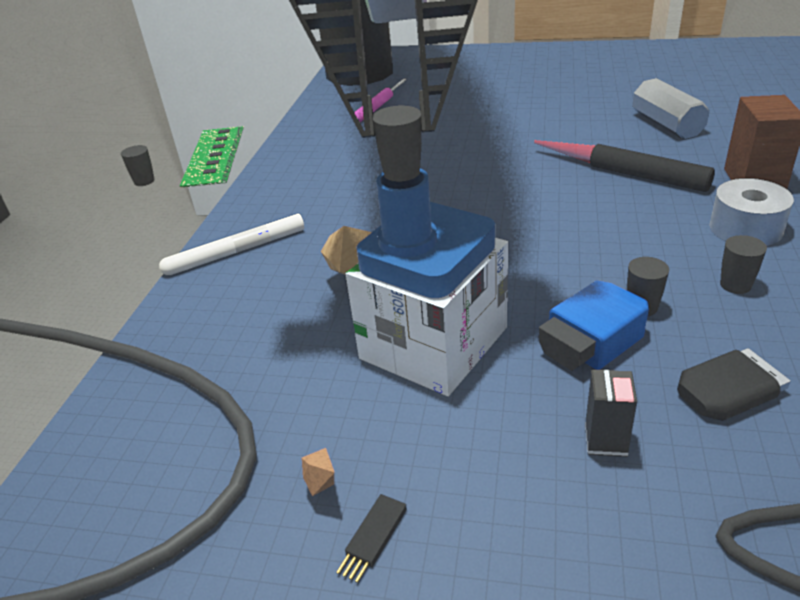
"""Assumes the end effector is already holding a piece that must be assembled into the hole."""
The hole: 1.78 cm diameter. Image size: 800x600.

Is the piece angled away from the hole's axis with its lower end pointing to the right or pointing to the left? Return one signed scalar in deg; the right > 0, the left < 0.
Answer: 0

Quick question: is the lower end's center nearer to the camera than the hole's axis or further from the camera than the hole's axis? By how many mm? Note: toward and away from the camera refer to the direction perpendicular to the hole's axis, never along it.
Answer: Further, 1.1 mm

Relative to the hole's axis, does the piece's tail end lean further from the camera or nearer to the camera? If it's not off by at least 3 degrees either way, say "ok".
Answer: ok
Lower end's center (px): (401, 172)
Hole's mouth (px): (402, 178)
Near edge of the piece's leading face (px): (402, 181)
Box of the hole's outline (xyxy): [380, 168, 424, 189]
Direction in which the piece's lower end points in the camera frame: [0.08, 0.79, 0.61]
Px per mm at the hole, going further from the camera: 1.2
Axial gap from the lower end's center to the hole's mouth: 2.0 mm
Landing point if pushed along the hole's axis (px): (402, 177)
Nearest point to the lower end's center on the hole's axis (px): (401, 174)
